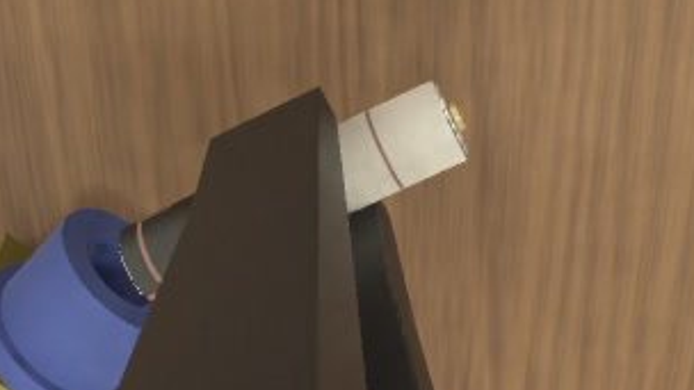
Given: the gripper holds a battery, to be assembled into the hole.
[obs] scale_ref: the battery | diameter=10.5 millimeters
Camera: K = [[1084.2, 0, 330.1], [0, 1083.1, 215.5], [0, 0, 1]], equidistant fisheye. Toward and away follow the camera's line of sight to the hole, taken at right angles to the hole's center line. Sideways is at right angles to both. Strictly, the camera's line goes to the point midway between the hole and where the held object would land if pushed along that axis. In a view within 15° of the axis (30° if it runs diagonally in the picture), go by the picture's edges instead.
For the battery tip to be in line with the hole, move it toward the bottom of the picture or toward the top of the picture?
Up
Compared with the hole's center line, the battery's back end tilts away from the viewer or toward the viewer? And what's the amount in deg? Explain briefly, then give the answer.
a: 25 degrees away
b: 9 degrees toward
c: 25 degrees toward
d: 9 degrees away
If it were straight, the battery would be seen about 60° from end-on
It's seen about 69° from end-on
Its back end leans 69 - 60 = 9° away from the viewer, so its tip points toward the viewer
=> d
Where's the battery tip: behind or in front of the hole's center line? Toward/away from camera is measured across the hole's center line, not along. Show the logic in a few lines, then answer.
Tip at (138, 265), hole at (126, 269)
Gap along the axis ≈ 4.4 mm
Pushed straight in, it lands at (118, 286)
Its miss has a component of 17.7 px toward the viewer
Scale that way ≈ 3.87 px/mm
Offset = 17.7 / 3.87 = 4.6 mm
=> In front
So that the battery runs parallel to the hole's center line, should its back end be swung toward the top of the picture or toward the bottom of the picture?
Up
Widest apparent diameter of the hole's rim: 81 px
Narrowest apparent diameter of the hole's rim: 41 px
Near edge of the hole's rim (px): (111, 284)
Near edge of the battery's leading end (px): (129, 277)
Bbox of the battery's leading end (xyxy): [117, 229, 159, 301]
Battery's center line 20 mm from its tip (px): (276, 200)
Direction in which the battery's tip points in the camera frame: [-0.89, 0.41, 0.18]
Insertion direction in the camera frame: [-0.69, 0.64, 0.36]
